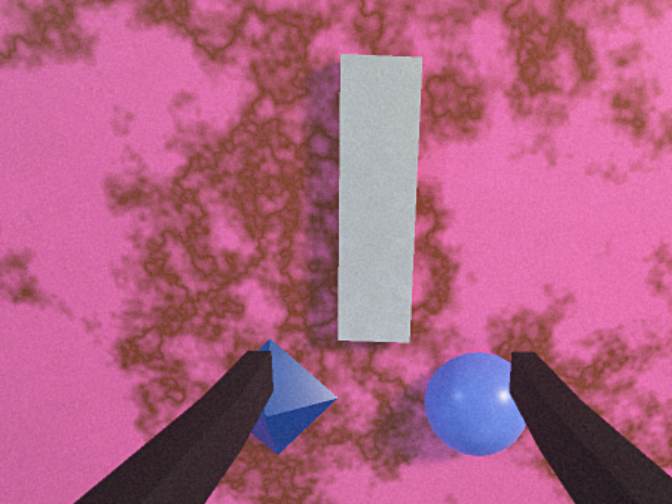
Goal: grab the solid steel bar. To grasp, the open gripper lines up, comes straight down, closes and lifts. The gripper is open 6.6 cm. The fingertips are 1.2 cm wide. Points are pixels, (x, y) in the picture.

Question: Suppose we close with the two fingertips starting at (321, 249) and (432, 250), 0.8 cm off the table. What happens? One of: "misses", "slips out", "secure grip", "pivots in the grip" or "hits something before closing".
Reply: slips out
